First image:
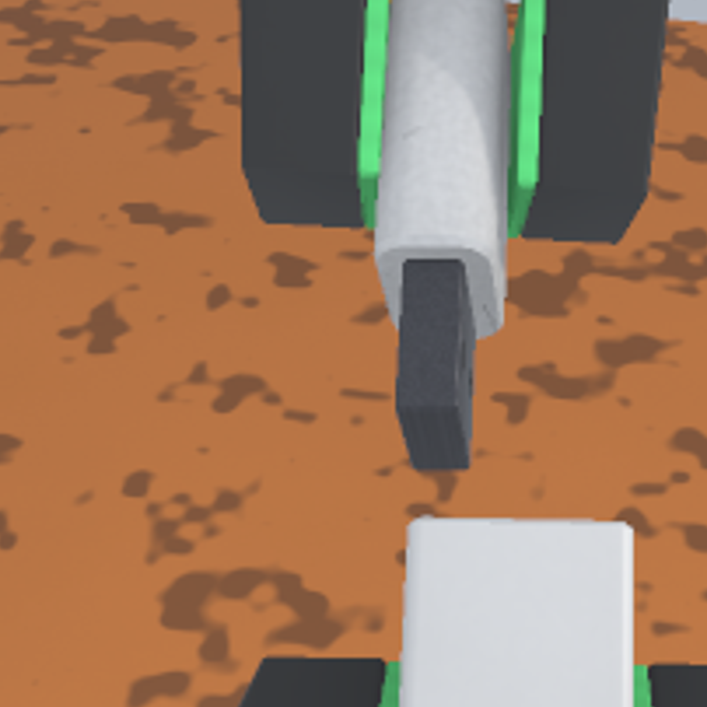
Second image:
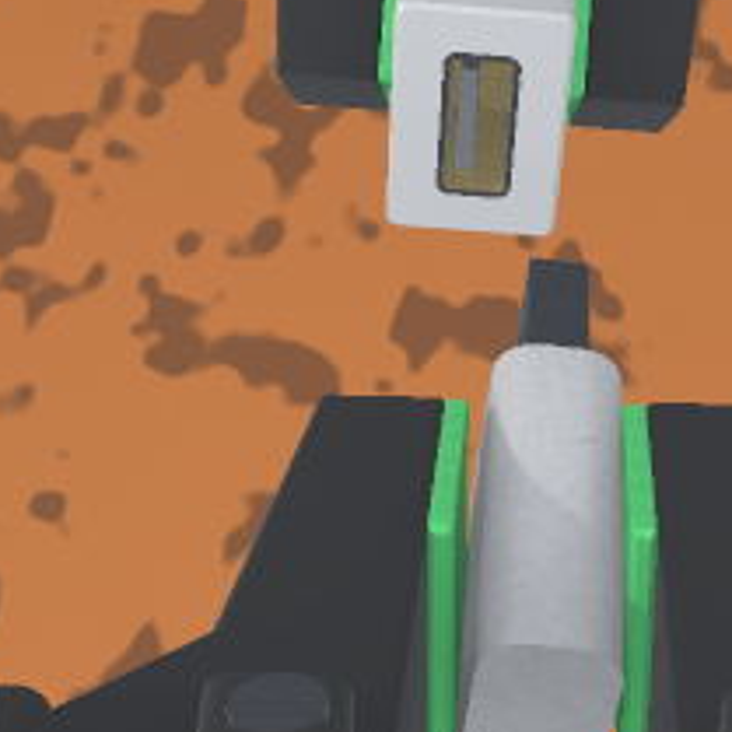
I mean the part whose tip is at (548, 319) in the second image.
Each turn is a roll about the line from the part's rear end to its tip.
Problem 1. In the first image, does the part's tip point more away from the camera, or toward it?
toward

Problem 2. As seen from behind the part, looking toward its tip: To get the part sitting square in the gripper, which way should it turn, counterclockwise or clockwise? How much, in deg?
counterclockwise, 7.1°
